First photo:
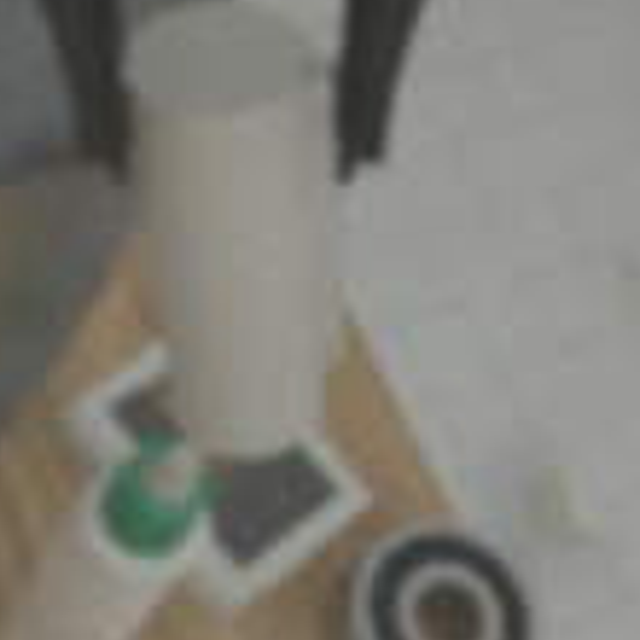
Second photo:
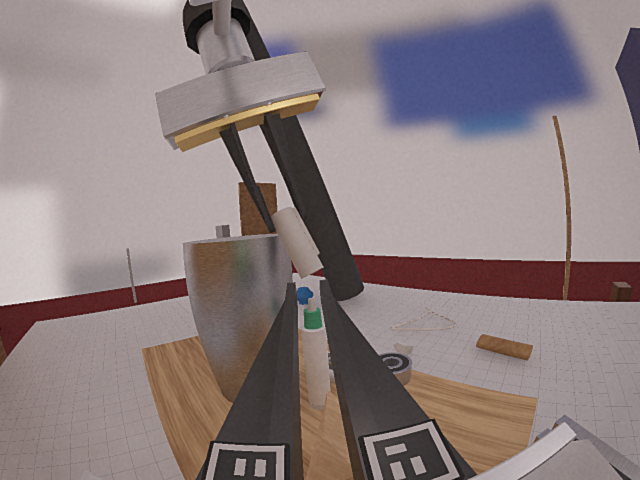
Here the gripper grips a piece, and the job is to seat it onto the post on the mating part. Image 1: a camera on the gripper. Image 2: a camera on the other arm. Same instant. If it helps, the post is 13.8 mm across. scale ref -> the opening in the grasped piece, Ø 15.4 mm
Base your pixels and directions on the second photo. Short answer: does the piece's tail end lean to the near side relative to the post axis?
No

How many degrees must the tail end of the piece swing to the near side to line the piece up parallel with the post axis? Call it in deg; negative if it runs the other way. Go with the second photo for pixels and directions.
12

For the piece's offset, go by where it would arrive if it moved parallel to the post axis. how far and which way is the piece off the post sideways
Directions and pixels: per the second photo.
2.4 mm right

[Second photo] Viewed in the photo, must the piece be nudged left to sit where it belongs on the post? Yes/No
Yes

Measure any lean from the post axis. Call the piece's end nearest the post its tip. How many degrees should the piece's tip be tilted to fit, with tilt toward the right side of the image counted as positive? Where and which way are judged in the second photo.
-24°

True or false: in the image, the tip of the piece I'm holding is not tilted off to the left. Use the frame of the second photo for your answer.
True

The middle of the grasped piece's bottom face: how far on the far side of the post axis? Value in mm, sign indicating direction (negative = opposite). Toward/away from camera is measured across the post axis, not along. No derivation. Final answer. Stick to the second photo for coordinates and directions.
0.3

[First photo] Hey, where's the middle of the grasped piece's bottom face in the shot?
[247, 401]

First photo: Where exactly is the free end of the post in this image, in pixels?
[186, 455]

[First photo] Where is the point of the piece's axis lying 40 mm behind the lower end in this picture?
[223, 136]

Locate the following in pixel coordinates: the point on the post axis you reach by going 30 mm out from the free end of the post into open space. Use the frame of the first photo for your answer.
[257, 355]

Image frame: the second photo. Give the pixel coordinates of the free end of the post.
[311, 298]

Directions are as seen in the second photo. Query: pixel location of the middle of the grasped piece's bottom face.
[312, 273]

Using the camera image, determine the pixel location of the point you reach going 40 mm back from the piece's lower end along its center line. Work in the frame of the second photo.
[286, 224]

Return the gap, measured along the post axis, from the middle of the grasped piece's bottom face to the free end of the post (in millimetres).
18.8 mm

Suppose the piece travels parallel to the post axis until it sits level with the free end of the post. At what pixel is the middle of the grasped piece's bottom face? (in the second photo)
[314, 298]

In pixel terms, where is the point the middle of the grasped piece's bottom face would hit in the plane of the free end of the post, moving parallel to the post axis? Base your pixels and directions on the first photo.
[204, 460]
